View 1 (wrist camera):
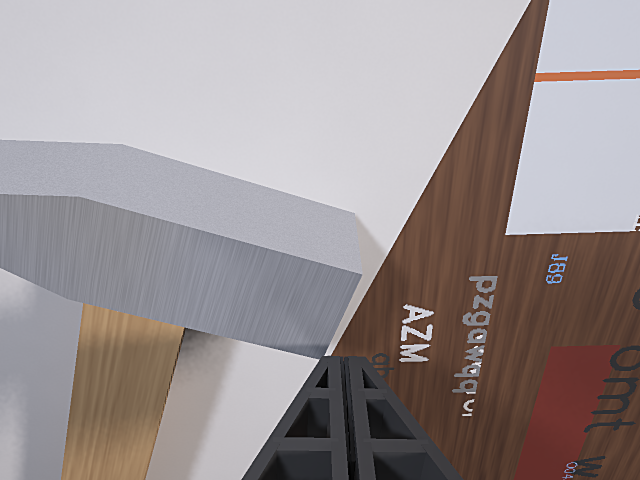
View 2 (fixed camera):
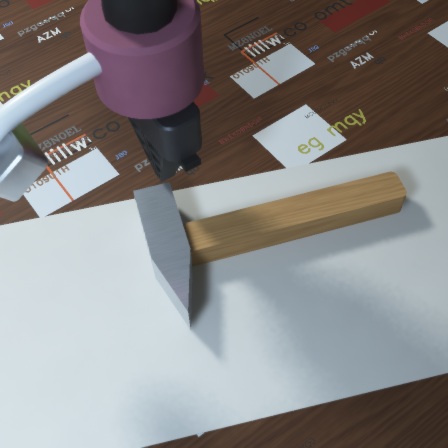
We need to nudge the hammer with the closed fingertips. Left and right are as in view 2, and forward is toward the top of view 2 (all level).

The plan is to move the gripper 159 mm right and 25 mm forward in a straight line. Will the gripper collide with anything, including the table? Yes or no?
No
